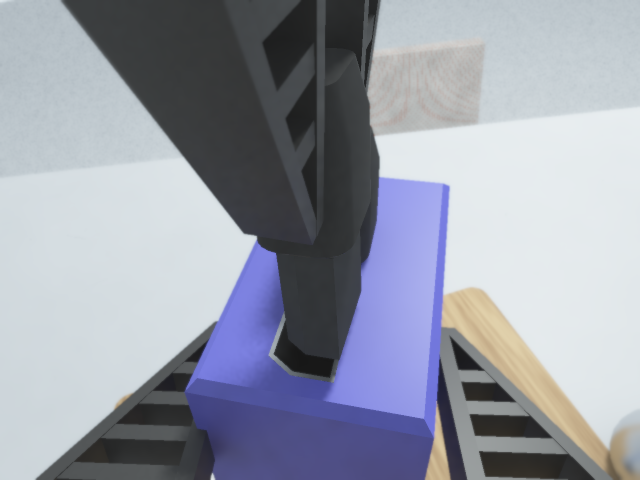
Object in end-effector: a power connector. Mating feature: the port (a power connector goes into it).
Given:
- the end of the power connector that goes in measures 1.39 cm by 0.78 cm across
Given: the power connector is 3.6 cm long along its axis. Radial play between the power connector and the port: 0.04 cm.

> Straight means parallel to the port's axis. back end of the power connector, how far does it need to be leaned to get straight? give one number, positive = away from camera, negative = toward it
-5.1°

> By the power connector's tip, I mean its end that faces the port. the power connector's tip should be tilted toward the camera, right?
no

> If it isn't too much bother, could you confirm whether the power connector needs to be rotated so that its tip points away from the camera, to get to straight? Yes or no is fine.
Yes

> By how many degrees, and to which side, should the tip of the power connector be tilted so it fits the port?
1.9° to the left

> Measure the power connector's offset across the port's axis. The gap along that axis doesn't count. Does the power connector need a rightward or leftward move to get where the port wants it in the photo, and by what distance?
Leftward, 2 mm

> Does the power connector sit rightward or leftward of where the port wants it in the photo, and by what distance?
Rightward, 2 mm

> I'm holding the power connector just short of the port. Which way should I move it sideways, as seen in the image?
Left.

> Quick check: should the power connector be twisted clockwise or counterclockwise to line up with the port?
counterclockwise
